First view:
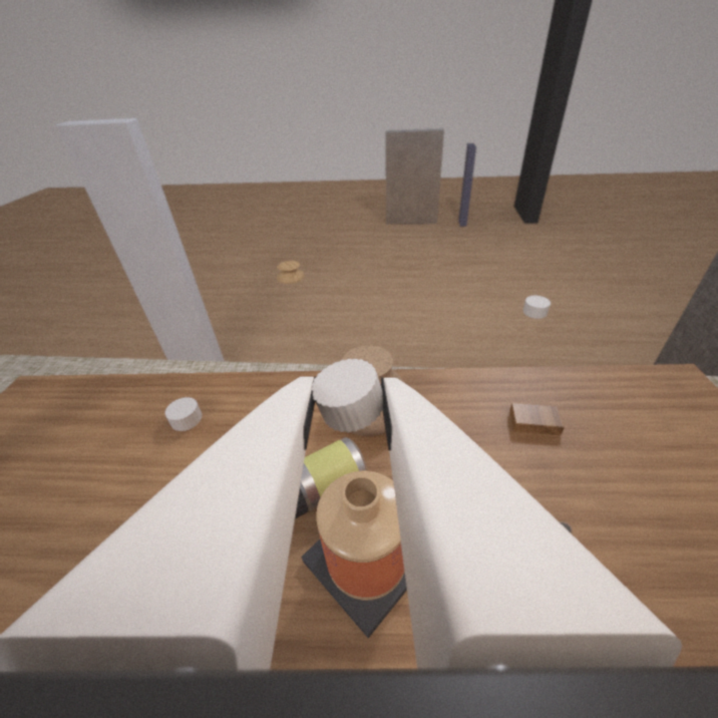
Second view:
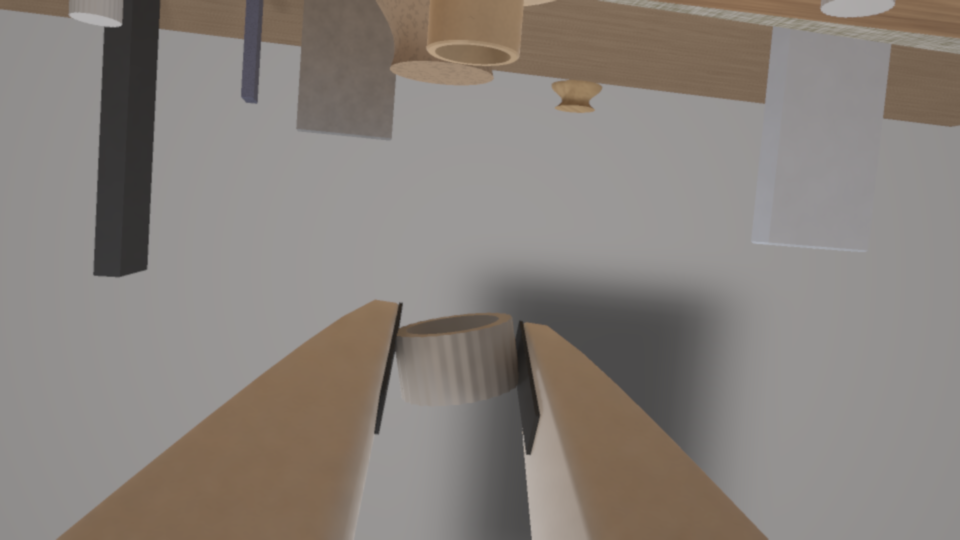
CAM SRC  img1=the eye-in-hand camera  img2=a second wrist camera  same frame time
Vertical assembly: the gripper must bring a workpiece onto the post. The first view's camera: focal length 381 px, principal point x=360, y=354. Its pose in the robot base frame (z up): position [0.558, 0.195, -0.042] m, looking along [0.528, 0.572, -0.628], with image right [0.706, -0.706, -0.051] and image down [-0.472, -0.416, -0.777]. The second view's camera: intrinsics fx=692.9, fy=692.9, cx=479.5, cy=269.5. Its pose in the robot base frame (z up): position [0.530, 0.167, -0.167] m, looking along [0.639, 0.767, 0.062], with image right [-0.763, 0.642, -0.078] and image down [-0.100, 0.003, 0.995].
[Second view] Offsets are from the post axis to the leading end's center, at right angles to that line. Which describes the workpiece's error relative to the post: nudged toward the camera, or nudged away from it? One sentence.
It's nudged away from the camera.
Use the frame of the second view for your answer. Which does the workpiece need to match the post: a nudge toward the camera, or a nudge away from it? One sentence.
It needs a nudge toward the camera.
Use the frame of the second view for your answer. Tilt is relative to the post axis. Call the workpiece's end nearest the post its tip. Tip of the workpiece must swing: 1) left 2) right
2
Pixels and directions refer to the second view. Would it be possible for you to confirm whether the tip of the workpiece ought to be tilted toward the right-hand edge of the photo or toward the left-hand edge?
It ought to be tilted toward the right-hand edge.
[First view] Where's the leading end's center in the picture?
x=353, y=406
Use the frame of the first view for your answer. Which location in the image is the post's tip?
x=361, y=491
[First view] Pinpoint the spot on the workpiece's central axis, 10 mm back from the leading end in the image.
x=346, y=387
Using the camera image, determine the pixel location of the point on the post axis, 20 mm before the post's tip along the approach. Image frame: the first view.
x=358, y=465
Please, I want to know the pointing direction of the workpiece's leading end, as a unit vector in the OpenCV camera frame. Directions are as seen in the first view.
[0.25, 0.76, 0.60]
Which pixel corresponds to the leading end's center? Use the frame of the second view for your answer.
x=452, y=324
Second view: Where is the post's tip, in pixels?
x=472, y=54
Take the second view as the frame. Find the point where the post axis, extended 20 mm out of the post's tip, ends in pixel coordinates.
x=464, y=159
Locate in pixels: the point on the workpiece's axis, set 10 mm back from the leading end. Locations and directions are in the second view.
x=458, y=372
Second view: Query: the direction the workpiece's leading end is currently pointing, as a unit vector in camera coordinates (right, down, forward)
[-0.13, -0.99, -0.08]
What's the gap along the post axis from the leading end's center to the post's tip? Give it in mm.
53 mm
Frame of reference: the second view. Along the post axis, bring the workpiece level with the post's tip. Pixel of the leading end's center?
x=472, y=59
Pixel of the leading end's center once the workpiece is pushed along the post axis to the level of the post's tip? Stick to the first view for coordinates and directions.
x=360, y=485
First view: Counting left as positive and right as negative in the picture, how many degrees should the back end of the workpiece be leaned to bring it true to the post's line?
-12°
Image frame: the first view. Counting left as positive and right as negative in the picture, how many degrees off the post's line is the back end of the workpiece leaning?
12°
